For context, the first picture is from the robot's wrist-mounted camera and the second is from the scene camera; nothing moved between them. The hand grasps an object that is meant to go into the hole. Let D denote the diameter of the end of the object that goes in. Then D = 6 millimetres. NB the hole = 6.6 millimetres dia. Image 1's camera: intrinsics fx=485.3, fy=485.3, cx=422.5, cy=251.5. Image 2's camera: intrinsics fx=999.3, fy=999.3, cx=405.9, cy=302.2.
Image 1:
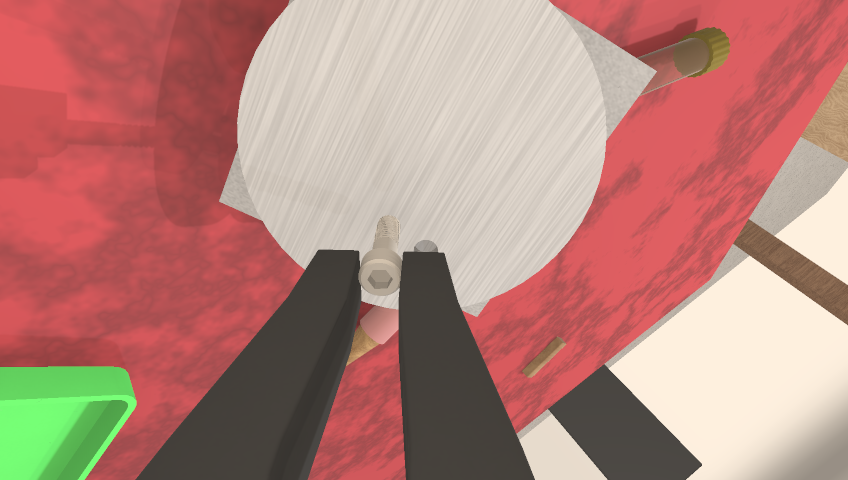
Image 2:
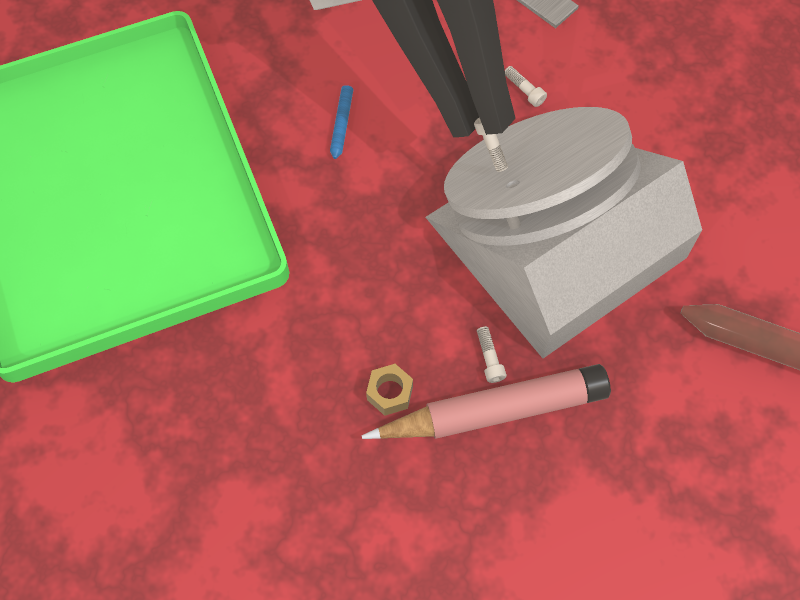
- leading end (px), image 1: (389, 225)
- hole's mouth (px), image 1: (425, 250)
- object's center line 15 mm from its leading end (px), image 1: (384, 254)
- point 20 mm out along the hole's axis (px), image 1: (425, 292)
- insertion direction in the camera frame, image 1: [0.01, -0.49, 0.87]
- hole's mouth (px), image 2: (512, 184)
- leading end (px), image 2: (502, 168)
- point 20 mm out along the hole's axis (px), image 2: (498, 145)
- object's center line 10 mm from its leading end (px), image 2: (494, 149)
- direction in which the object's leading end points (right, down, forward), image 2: [0.37, 0.79, 0.49]
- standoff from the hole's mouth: 3.1 mm
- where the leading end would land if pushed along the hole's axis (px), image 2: (504, 174)
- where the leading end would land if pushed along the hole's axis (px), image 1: (389, 219)
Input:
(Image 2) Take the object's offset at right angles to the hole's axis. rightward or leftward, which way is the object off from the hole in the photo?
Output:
leftward
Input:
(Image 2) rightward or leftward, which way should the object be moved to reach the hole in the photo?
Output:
rightward
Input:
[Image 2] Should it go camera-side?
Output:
Yes.
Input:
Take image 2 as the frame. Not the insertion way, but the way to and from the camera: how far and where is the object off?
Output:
13.0 mm too far from the camera
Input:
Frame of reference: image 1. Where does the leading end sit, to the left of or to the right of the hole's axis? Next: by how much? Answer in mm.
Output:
left, 10.2 mm
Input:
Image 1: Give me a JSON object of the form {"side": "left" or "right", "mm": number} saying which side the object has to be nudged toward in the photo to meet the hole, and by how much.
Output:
{"side": "right", "mm": 10.2}
